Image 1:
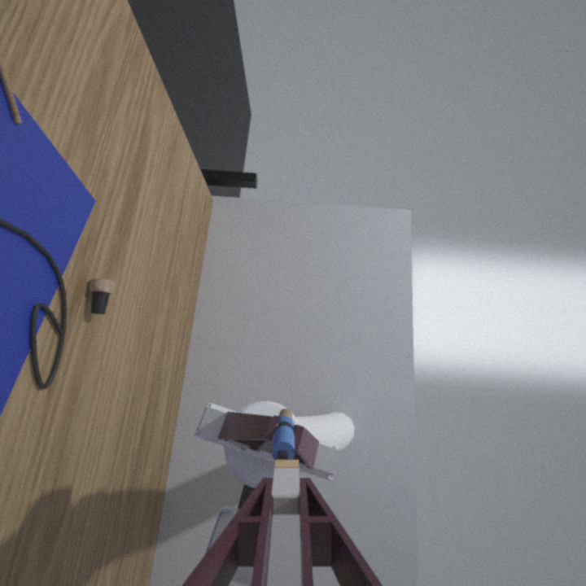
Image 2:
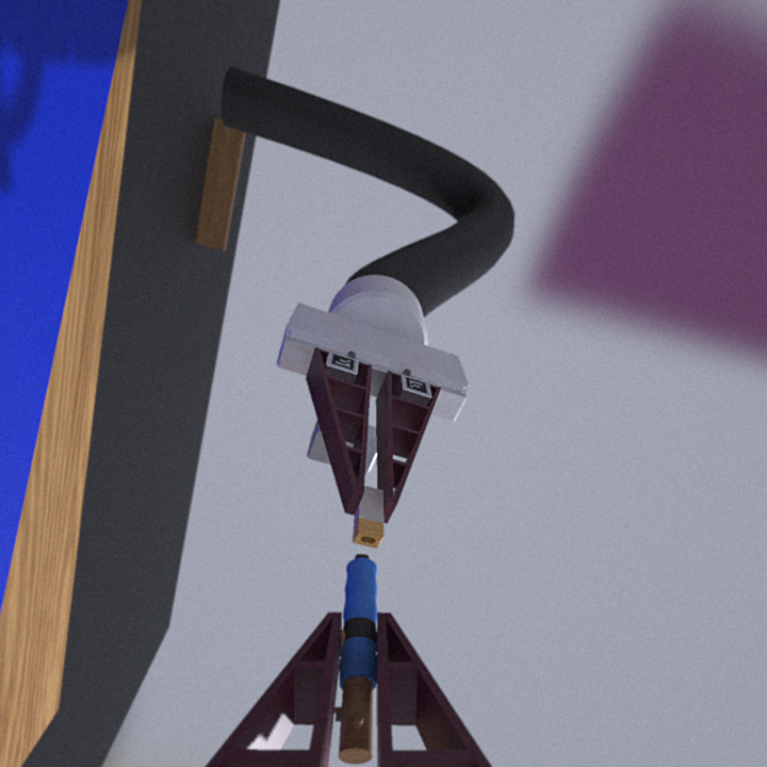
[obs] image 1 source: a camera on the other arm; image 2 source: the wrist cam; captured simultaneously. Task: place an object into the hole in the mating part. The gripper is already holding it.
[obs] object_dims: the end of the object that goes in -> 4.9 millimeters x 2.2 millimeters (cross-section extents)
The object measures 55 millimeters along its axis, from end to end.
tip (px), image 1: [283, 458]
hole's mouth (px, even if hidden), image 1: [287, 467]
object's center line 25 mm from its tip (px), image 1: [284, 434]
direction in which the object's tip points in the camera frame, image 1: [0.00, -0.03, -1.00]
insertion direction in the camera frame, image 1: [0.00, 0.00, -1.00]
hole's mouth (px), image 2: [368, 540]
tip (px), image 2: [362, 556]
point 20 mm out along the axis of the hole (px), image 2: [366, 591]
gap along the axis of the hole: 7.1 mm
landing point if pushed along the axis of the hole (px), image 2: [362, 539]
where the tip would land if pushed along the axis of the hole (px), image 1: [282, 466]
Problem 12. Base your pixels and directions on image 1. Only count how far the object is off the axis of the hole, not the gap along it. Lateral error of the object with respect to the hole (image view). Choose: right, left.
Left
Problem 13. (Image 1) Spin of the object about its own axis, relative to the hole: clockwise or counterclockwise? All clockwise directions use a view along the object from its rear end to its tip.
counterclockwise
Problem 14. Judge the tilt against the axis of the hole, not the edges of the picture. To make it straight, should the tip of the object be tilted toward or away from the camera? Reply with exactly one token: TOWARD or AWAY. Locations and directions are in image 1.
AWAY
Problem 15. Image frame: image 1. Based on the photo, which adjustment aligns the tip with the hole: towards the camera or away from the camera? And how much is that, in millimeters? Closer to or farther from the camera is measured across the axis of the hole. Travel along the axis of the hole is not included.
0.2 mm away
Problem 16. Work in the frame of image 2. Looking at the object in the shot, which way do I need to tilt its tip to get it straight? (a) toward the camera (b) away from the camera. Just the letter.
a
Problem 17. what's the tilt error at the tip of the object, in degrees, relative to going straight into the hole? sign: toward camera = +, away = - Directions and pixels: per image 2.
-2°
